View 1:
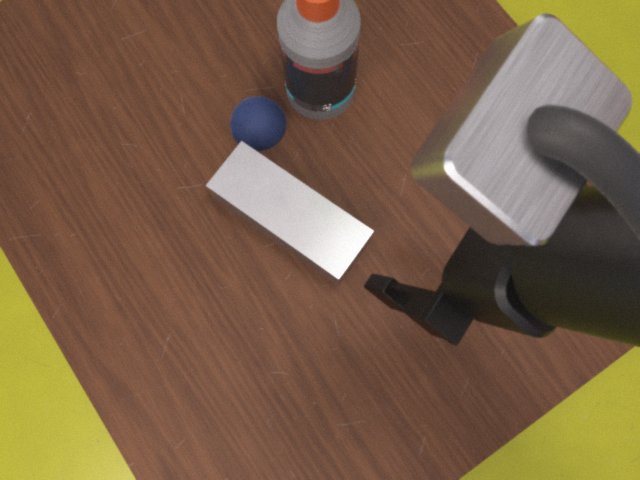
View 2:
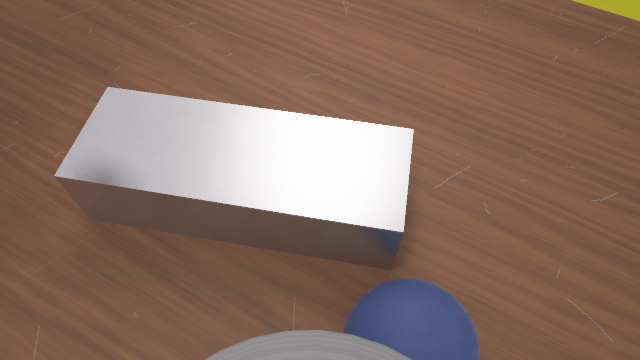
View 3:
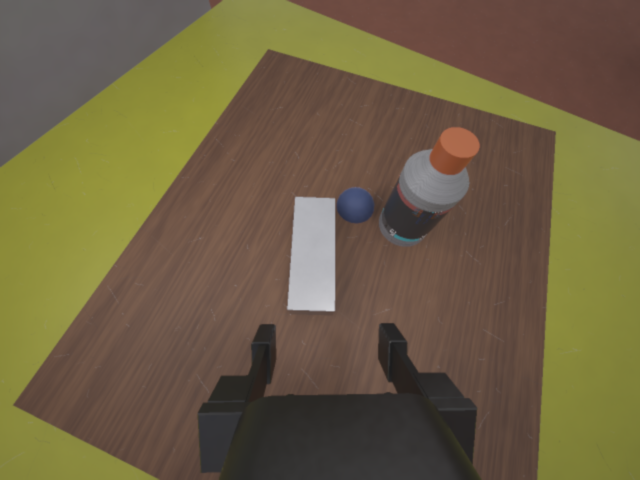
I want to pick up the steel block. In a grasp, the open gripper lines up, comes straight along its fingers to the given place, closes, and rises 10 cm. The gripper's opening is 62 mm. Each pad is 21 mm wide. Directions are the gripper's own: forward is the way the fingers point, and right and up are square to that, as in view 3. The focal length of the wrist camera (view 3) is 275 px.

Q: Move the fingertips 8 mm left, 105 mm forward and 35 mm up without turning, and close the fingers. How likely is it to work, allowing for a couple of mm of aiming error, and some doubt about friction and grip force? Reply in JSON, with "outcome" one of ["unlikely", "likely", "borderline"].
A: {"outcome": "borderline"}
